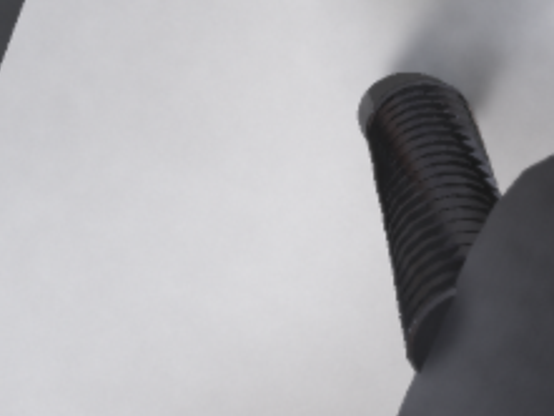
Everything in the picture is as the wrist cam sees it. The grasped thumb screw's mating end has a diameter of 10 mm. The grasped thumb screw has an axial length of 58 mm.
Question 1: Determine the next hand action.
Swing the grasped thumb screw's back end 13° left and 9° farther from the camera, pivoting on its tip. Shift the grasped thumb screw 1 mm left and 1 mm farther from the camera. Then slide it straight in.
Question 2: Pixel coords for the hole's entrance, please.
(413, 119)
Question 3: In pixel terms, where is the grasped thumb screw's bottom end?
(420, 125)
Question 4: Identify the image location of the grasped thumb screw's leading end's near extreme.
(428, 77)
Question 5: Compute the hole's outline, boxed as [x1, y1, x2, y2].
[357, 72, 469, 165]
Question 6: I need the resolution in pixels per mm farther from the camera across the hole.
9.0
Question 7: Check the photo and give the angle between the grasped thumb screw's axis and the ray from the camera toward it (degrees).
30°
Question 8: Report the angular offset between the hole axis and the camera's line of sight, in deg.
36°
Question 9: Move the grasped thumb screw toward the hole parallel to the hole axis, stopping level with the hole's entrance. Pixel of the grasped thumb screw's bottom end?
(422, 114)
